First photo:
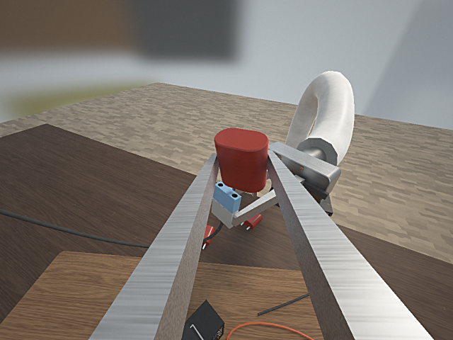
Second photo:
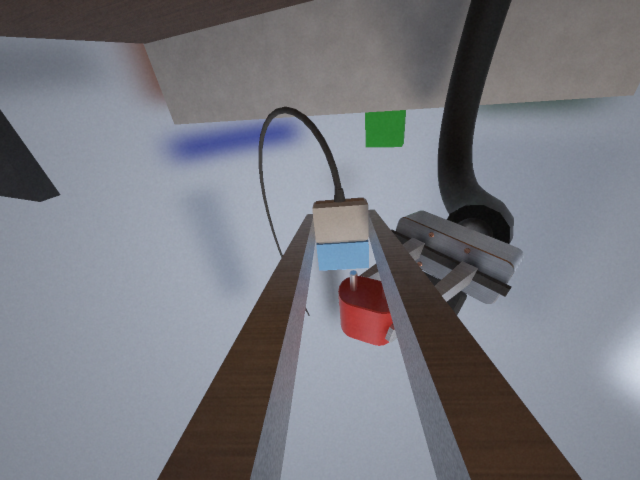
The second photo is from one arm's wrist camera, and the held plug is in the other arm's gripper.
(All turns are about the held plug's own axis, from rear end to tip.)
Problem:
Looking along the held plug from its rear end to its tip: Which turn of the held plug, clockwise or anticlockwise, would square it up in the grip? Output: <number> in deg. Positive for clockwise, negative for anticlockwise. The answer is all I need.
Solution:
-25

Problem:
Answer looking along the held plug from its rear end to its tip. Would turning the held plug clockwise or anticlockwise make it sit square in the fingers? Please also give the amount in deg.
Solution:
25° anticlockwise

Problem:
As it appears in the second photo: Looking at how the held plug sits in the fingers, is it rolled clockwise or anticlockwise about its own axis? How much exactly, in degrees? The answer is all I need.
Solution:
25° anticlockwise
